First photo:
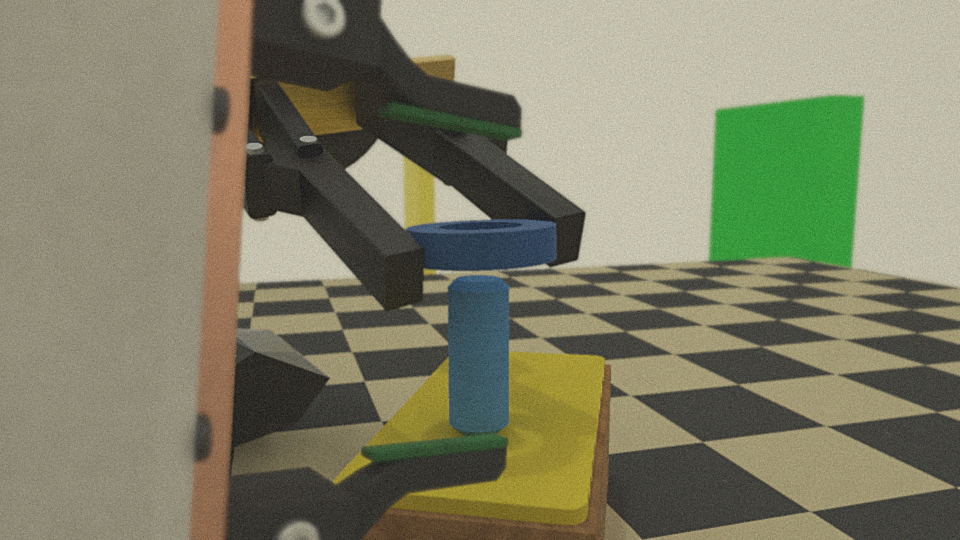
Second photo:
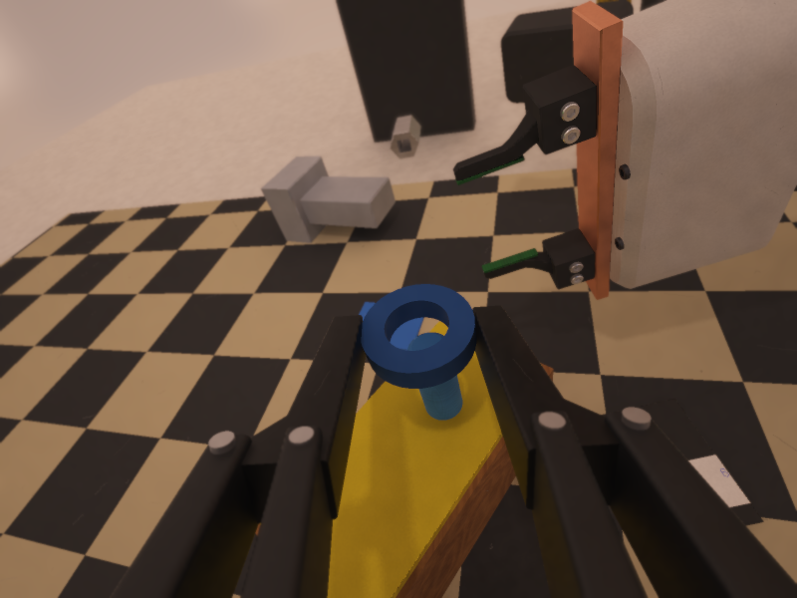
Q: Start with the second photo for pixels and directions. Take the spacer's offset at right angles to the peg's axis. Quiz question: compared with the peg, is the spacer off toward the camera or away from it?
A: Toward it
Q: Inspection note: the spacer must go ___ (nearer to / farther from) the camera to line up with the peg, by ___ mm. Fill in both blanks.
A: Farther from, 0.9 mm
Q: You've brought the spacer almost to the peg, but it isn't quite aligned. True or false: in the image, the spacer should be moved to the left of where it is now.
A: False
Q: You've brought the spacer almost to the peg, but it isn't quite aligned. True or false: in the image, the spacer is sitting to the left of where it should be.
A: True
